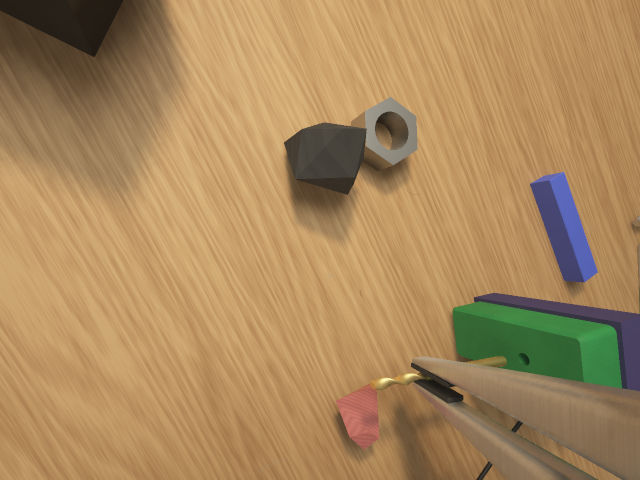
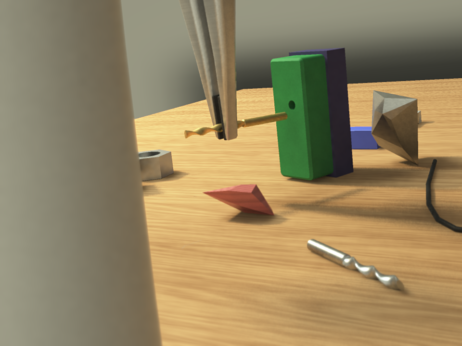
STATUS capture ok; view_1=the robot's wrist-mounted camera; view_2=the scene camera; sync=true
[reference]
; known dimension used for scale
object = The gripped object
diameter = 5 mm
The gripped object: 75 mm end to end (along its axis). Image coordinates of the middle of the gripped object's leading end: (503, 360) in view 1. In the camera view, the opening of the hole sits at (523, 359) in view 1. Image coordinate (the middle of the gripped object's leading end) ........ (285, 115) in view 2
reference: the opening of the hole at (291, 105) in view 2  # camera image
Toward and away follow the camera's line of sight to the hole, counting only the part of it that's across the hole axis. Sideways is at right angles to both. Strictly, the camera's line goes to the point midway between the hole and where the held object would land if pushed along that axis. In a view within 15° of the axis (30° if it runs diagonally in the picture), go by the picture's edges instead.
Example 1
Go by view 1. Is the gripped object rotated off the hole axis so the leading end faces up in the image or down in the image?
down

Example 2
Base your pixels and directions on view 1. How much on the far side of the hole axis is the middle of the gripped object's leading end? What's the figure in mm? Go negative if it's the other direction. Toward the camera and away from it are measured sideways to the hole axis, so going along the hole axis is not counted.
+5.4

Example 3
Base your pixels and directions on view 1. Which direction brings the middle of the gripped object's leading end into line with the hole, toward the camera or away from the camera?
toward

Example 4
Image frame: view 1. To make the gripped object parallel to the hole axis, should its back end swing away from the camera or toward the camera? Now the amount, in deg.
away, 4°

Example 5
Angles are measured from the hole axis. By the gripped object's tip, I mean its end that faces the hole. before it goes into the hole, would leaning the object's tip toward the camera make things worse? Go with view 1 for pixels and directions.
no
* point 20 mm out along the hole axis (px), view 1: (493, 369)
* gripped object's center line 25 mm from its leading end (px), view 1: (464, 368)
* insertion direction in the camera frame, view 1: [0.93, -0.12, 0.35]
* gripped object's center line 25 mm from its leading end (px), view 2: (254, 121)
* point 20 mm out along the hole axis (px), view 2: (269, 110)
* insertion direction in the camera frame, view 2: [0.77, -0.22, 0.61]
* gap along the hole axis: 7.2 mm
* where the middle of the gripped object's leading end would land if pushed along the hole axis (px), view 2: (293, 113)
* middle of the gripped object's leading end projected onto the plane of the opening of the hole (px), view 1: (514, 357)

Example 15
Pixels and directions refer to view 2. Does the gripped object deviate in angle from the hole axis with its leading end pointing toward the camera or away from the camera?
toward

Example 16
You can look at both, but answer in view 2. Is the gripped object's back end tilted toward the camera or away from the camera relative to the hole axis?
away
